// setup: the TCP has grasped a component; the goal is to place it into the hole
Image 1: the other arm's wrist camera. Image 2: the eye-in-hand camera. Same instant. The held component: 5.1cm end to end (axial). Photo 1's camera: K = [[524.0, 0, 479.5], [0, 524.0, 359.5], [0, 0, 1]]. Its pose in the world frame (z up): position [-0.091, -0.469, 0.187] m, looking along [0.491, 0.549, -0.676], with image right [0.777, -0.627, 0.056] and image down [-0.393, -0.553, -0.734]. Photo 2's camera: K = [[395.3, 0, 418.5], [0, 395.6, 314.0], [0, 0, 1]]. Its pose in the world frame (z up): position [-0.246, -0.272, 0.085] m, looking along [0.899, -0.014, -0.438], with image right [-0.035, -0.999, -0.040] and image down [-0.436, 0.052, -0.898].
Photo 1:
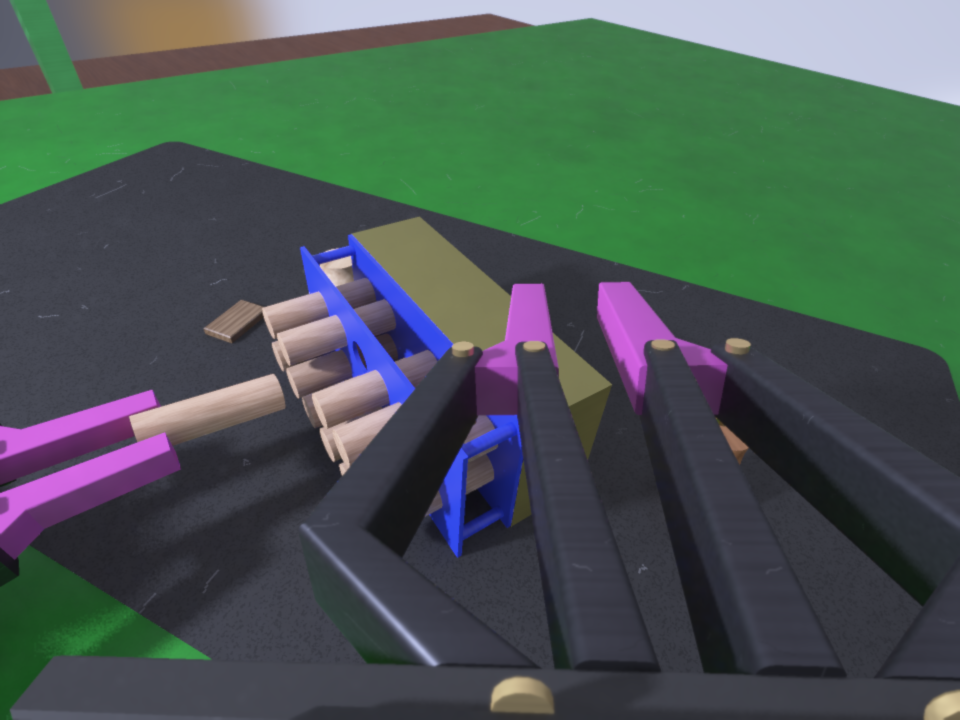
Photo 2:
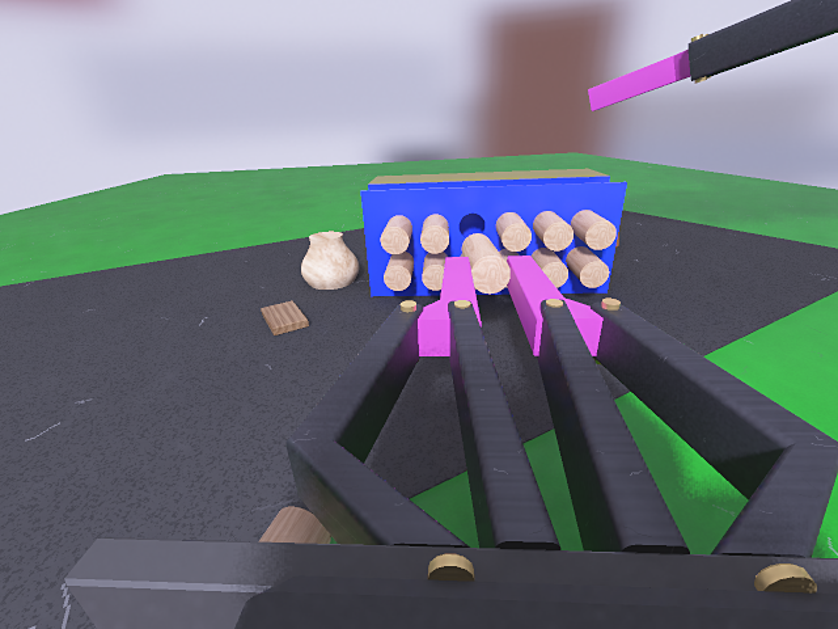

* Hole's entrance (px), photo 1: [359, 357]
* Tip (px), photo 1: [278, 391]
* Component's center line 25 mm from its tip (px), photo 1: [213, 411]
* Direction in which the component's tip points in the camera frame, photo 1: [0.81, -0.28, 0.52]
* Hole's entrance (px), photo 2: [472, 226]
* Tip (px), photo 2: [476, 248]
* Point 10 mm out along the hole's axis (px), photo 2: [473, 230]
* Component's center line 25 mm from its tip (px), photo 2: [482, 259]
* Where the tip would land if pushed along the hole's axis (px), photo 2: [472, 230]
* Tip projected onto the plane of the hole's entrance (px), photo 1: [360, 361]
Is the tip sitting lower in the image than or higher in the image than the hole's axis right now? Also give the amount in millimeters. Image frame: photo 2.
2.4 mm lower
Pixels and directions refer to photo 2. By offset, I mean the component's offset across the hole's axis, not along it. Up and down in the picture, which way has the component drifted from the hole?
Down
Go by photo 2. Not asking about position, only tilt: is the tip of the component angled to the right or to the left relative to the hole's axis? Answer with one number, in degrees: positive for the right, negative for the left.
-1
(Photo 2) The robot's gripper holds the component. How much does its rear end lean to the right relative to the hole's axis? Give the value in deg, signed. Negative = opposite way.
1
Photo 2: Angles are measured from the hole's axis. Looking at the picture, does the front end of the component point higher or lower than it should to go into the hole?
lower
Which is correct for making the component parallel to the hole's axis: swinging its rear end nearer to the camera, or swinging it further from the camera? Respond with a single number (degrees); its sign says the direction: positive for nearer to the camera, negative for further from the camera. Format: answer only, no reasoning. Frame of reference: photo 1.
-5
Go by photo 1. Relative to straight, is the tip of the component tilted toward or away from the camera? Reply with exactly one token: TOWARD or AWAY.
AWAY
